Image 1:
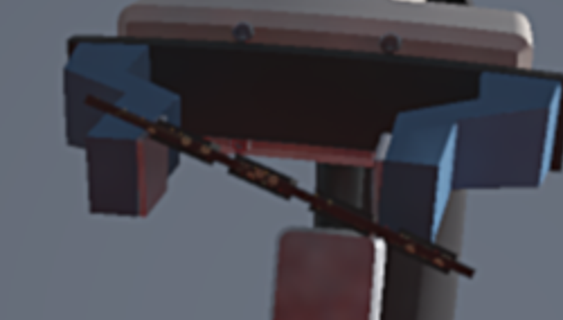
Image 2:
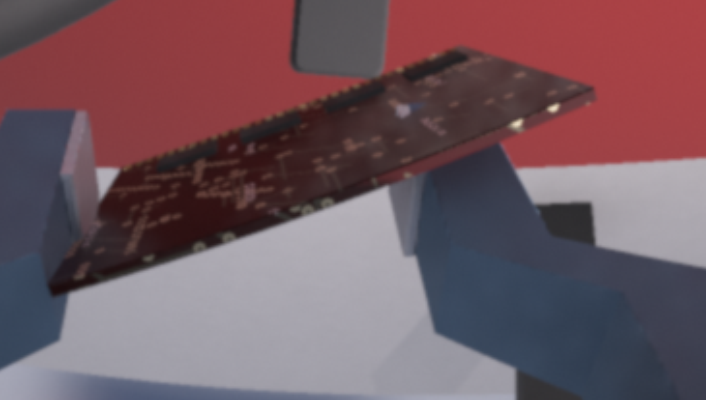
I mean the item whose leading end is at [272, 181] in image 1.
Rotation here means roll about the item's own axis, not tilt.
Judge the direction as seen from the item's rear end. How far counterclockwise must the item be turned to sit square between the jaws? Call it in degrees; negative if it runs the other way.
-19
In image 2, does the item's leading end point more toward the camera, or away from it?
away
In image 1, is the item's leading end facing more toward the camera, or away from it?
toward
